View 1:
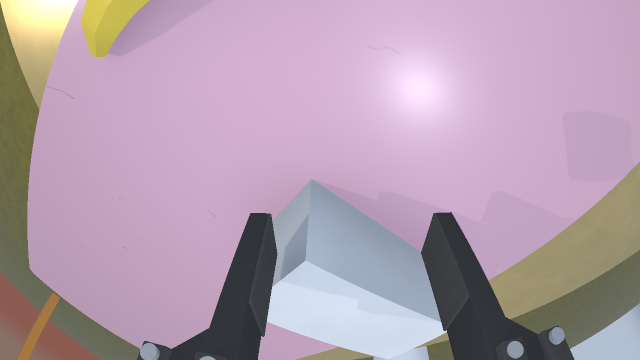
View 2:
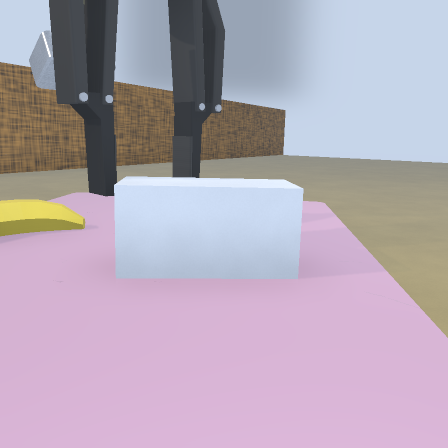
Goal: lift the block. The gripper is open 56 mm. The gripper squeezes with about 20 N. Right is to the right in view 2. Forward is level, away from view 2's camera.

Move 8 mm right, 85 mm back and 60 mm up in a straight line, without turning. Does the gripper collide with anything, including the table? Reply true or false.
false
